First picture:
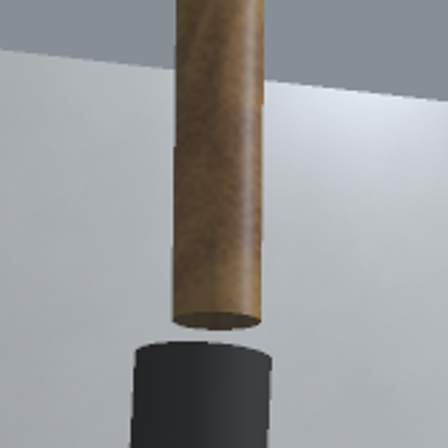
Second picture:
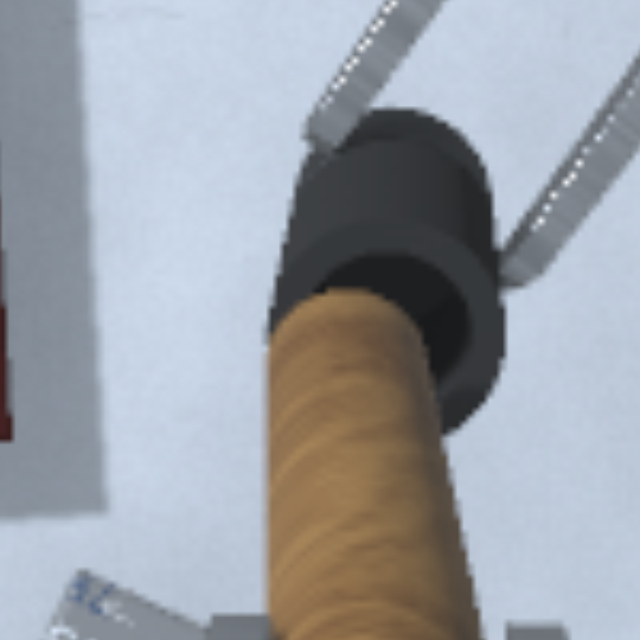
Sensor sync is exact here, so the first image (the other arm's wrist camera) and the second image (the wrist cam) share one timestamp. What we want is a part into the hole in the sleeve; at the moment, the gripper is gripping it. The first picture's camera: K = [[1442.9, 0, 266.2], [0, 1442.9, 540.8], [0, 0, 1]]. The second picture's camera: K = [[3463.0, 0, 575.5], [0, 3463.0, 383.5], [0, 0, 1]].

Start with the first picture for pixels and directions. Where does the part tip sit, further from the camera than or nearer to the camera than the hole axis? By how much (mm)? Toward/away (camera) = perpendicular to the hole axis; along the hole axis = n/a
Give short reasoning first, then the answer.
The first picture: tip at (216, 321), hole at (203, 356)
The second picture: tip at (346, 369), hole at (386, 336)
Let g be the gap along the axis, d the offset away from the first picture's camera, and s the offset to the right in the first picture
s ≈ 1.3 mm
In the first picture it looks 4.1 mm out along the axis: 0.98 g - 0.21 d = 4.1
In the second picture it looks 2.2 mm out along the axis: 0.22 g + 0.8 d - 0.55 s = 2.2
Solving: g = 4.7 mm, d = 2.4 mm
Answer: 2.4 mm further

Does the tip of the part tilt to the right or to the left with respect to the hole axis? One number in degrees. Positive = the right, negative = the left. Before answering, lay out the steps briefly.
Tip at (216, 321)
30 mm back along its center line: (219, 66)
If it were straight, that would be at (228, 69)
The difference has a component of 9.4 px to the left
At about 8.56 px/mm, that's 9.4 / 8.56 = 1.1 mm
Its tail end leans asin(1.1 / 30) = 2° that way, so its tip points to the right
Answer: 2

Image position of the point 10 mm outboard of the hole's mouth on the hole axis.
(207, 270)

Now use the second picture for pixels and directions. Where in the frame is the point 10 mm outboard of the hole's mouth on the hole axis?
(385, 370)

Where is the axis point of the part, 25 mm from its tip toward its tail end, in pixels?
(356, 469)

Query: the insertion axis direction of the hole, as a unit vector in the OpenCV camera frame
[-0.04, -0.23, 0.97]

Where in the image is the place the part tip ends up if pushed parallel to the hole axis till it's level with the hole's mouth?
(348, 353)

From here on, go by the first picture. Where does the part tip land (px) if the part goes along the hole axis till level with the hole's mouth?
(214, 361)
